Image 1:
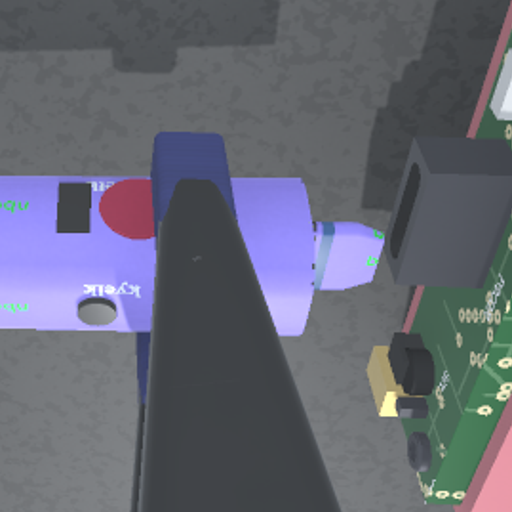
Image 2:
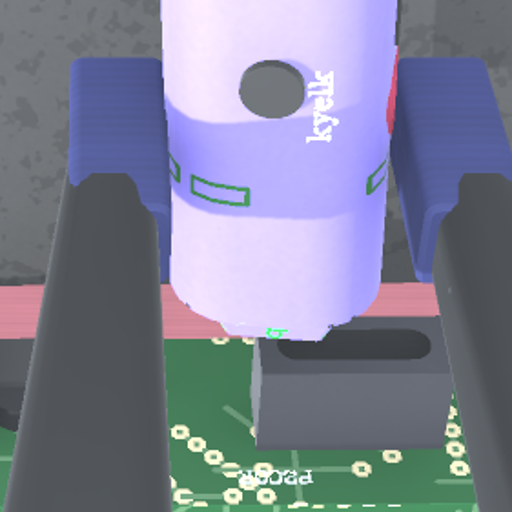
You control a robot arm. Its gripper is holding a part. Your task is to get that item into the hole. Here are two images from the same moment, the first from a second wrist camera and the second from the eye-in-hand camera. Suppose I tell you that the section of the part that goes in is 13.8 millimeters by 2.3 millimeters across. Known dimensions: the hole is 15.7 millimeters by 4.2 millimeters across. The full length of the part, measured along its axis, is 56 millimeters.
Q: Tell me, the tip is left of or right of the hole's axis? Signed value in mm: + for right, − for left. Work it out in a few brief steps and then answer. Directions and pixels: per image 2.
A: Tip at [274, 332], hole at [354, 344]
Gap along the axis ≈ 2.0 mm
Pushed straight in, it lands at [273, 345]
Its miss has a component of 80.3 px left
Scale that way ≈ 9.9 px/mm
Offset = 80.3 / 9.9 = 8.1 mm
=> -8.1

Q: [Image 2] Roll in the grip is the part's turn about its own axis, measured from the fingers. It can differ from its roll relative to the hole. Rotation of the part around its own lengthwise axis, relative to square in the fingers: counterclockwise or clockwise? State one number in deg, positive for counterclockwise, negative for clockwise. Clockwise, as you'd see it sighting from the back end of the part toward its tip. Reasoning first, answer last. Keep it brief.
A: Across its tip, its midline runs from [226, 328] to [322, 335]
Square in the fingers, that would run from [226, 334] to [322, 330]
So it's rolled about 9° clockwise
=> -9

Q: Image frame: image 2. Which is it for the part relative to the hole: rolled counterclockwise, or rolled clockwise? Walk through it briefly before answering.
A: Across its tip, its midline runs from [226, 328] to [322, 335]
Matched to the hole, that would run from [226, 333] to [322, 330]
So it's rolled about 9° clockwise
=> clockwise

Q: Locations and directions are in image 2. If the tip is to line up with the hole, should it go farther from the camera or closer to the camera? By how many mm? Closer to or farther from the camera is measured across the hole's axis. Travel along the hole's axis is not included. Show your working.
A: Image 2: tip at [274, 332], hole at [354, 344]
Image 1: tip at [376, 257], hole at [404, 212]
Let g be the gap along the axis, d the offset away from image 2's camera, and s the offset to the right in image 2
s ≈ -8.1 mm
In image 2 it looks 0.1 mm out along the axis: 0.69 g + 0.72 d + 0.02 s = 0.1
In image 1 it looks 3.5 mm out along the axis: 0.95 g + 0.2 d - 0.24 s = 3.5
Solving: g = 2.0 mm, d = -1.5 mm
=> farther, 1.5 mm

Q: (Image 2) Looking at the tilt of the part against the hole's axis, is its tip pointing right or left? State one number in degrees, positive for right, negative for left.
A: 2

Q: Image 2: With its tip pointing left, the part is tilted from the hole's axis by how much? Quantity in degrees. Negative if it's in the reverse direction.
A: -2
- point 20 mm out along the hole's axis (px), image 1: [254, 206]
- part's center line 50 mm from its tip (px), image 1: [22, 251]
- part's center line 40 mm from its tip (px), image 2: [280, 8]
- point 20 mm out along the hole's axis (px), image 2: [372, 198]
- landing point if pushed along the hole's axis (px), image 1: [391, 257]

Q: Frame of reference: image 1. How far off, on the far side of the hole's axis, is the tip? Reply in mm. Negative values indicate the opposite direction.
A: 5.3

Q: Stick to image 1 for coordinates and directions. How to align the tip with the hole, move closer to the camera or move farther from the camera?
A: closer
